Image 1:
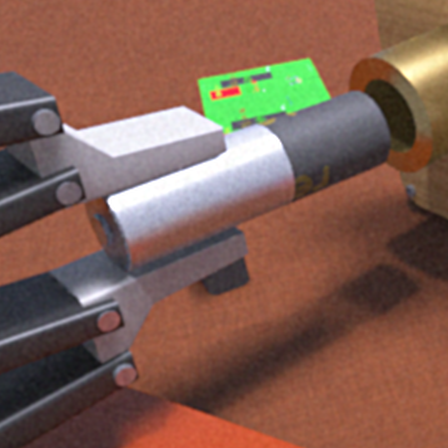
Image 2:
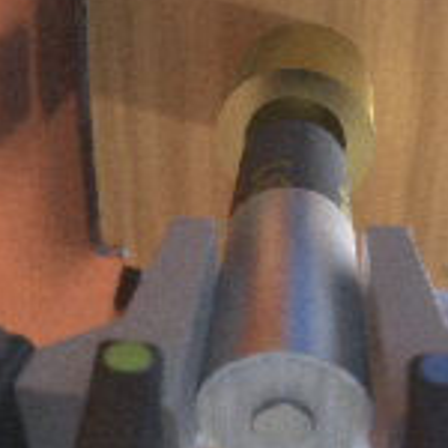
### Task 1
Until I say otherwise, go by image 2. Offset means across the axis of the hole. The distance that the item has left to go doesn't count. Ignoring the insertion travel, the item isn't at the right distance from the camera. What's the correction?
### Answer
Bring it closer to the camera.

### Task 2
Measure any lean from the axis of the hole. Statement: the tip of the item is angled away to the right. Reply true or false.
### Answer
false

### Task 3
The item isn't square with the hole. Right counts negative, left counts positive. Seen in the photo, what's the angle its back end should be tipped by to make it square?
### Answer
3°

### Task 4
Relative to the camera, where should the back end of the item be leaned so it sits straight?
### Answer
Away from the camera

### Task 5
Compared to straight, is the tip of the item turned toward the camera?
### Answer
No
